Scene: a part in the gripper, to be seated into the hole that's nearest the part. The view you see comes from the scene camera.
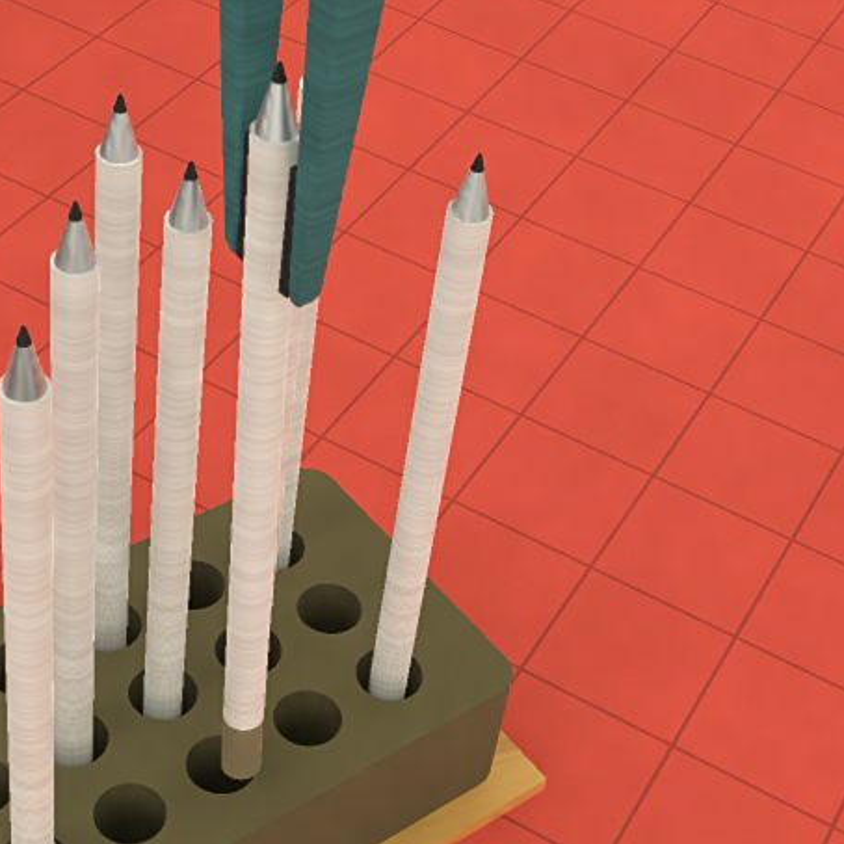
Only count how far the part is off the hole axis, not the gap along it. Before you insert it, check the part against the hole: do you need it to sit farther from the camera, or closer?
Farther

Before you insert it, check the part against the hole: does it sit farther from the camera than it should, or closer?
Closer

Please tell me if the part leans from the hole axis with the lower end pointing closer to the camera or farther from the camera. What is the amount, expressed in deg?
Closer, 1.4°
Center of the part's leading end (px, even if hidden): (240, 766)
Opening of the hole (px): (221, 764)
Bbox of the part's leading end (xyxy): [226, 755, 254, 778]
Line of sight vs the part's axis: 37.7°
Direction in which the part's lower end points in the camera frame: [-0.08, 0.76, 0.65]
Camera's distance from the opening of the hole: 36.6 cm
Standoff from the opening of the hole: 1 mm
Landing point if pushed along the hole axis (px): (240, 770)
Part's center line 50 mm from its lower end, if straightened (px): (258, 584)
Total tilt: 2.1°
